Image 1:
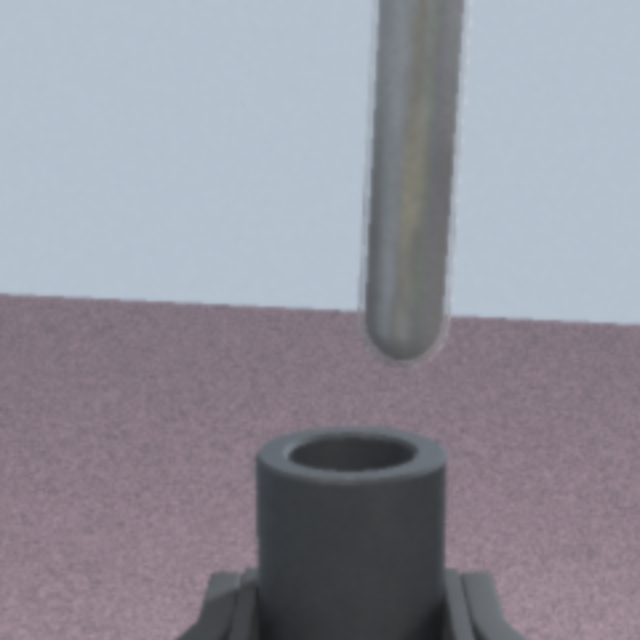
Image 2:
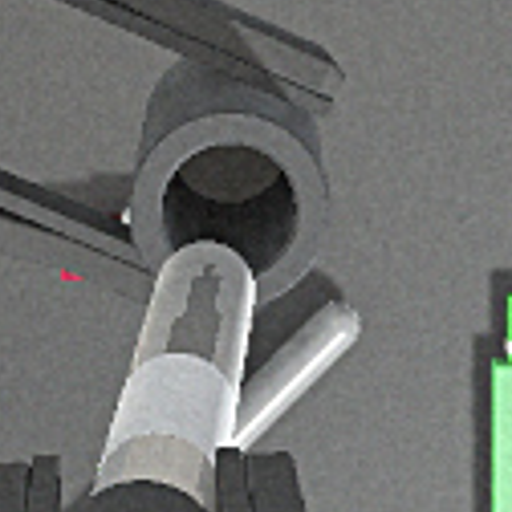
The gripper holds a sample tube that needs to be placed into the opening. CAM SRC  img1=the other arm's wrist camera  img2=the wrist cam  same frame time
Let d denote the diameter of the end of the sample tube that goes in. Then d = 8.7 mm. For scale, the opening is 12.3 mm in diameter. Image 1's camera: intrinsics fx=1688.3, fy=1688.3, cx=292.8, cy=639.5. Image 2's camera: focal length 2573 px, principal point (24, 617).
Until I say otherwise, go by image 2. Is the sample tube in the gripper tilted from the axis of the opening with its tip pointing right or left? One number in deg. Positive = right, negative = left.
3
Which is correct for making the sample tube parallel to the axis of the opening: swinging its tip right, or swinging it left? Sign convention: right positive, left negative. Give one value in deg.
-3
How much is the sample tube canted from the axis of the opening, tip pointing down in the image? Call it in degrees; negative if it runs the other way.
-1
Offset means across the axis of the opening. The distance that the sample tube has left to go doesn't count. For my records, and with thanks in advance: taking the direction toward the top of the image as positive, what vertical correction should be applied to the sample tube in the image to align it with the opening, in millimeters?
+4.5 mm
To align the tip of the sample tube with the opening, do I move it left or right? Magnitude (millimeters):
1.7 mm right
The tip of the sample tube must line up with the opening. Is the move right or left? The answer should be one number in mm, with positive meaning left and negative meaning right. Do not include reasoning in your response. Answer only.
-1.7
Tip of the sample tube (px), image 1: (401, 366)
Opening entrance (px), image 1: (350, 451)
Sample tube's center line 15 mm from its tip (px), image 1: (409, 206)
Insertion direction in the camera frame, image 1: [0.01, 0.92, 0.39]
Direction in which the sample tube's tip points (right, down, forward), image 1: [-0.03, 0.91, 0.42]
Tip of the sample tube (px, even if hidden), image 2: (208, 279)
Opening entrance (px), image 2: (228, 211)
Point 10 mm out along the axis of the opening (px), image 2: (228, 234)
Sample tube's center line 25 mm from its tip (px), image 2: (189, 357)
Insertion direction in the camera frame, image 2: [0.08, -0.35, 0.93]
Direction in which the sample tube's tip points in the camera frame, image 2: [0.12, -0.37, 0.92]
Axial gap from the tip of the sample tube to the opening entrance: 8.3 mm
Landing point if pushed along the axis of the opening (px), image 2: (209, 259)
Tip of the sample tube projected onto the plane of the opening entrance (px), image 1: (400, 450)
